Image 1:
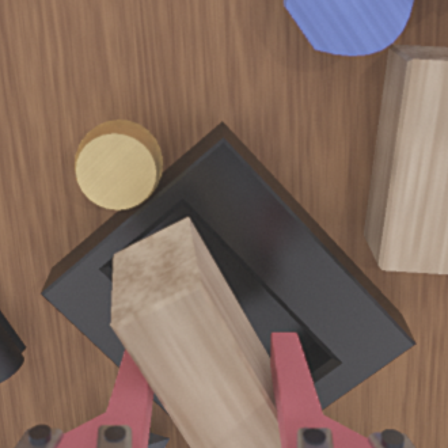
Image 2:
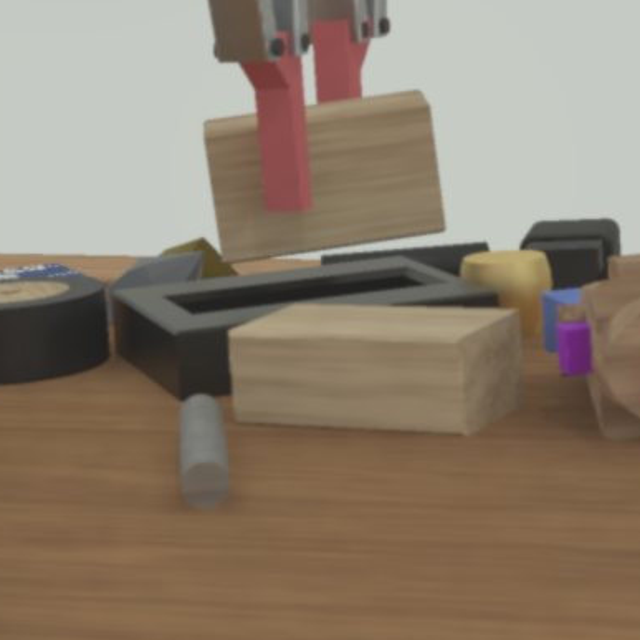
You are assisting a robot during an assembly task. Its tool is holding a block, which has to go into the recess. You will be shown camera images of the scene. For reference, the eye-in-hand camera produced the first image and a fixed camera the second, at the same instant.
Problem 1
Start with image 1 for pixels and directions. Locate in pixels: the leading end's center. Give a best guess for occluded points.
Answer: (202, 319)

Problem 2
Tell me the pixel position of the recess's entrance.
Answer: (222, 316)

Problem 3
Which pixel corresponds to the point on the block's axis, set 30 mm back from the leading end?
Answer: (214, 391)

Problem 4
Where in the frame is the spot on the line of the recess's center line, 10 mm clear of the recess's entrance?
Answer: (222, 335)

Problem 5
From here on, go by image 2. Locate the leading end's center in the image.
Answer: (332, 240)

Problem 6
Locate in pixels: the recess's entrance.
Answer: (304, 289)

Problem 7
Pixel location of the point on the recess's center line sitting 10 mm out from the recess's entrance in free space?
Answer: (302, 251)

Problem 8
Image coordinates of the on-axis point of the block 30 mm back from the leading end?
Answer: (316, 127)

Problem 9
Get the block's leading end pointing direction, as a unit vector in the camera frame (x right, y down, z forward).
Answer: [0.13, 0.97, 0.20]

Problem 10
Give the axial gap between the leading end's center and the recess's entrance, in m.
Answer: 0.0120 m

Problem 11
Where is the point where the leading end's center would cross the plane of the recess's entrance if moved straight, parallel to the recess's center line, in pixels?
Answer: (335, 285)

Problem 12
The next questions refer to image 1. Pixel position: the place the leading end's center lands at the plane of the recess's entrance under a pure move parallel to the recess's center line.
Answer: (202, 296)

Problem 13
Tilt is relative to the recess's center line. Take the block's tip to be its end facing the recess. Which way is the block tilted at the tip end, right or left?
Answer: Left

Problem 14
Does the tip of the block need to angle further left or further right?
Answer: Further right

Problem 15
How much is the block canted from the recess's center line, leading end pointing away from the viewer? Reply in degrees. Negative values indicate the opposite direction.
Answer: -2

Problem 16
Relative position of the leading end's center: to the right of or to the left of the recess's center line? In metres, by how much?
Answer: left, 0.0056 m

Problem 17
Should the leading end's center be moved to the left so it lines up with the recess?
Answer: no

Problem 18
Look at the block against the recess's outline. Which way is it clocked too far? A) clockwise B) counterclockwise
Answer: A

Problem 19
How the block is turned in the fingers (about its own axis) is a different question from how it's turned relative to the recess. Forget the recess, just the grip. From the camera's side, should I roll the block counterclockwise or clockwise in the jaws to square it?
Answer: clockwise

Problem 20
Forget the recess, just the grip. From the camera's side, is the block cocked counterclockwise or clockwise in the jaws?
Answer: counterclockwise

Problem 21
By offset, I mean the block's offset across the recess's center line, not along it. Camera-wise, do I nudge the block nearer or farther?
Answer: farther

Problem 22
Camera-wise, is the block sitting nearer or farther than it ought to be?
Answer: nearer

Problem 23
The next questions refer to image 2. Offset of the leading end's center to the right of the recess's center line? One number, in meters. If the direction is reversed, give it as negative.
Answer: 0.0081
